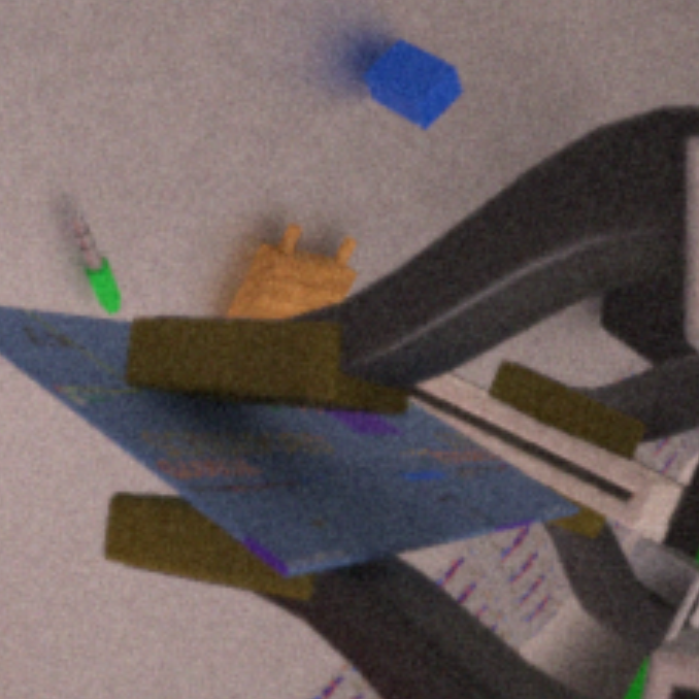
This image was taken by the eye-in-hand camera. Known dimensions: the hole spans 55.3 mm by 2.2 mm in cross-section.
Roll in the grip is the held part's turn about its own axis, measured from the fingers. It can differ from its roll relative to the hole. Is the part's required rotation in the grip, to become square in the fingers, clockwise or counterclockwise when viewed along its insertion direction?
Counterclockwise
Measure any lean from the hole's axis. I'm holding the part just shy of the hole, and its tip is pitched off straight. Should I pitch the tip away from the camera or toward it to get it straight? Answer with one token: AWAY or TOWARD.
AWAY
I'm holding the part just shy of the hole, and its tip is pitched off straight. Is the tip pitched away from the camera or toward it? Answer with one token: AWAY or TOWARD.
TOWARD
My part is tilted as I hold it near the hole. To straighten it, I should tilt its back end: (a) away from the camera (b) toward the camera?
b
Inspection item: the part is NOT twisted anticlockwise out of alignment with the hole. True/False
True
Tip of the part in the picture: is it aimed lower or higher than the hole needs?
higher
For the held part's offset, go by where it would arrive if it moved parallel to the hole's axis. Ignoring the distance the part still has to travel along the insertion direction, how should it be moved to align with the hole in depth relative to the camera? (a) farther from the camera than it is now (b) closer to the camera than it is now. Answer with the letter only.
b
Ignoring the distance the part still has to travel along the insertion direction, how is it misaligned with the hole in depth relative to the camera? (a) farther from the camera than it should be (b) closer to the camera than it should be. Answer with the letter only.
a
